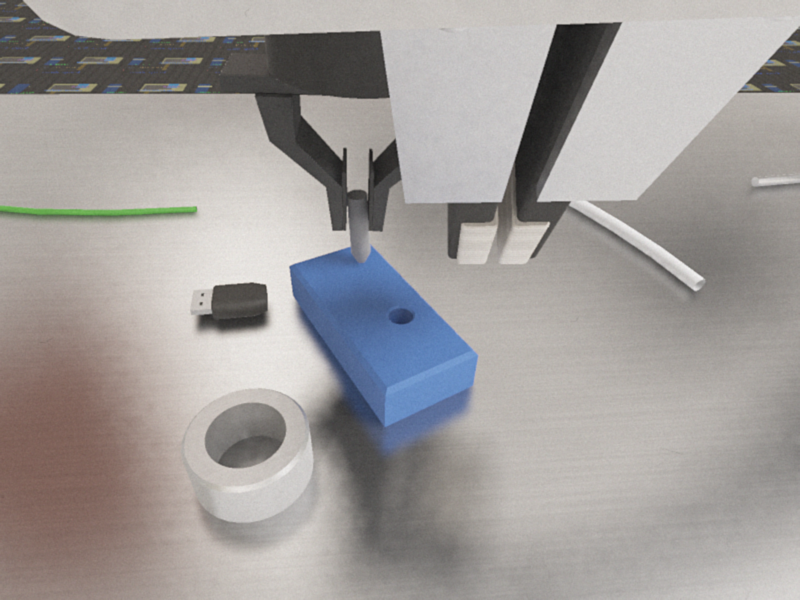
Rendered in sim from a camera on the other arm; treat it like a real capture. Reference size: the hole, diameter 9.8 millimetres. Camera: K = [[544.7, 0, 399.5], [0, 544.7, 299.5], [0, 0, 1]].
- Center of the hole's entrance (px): (400, 314)
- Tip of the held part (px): (361, 260)
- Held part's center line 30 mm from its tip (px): (357, 201)
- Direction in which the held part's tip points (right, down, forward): [0.01, 0.76, 0.65]
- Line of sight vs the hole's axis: 48.5 degrees
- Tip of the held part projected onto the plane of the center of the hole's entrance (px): (361, 263)
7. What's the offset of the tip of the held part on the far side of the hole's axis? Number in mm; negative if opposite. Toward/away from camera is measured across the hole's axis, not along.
34
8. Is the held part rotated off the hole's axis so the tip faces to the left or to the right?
Right
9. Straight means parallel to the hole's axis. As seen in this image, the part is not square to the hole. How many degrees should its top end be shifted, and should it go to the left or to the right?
2.3 degrees, to the right
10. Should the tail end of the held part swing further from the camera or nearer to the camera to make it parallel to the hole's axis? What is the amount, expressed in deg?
Further, 0.6 degrees
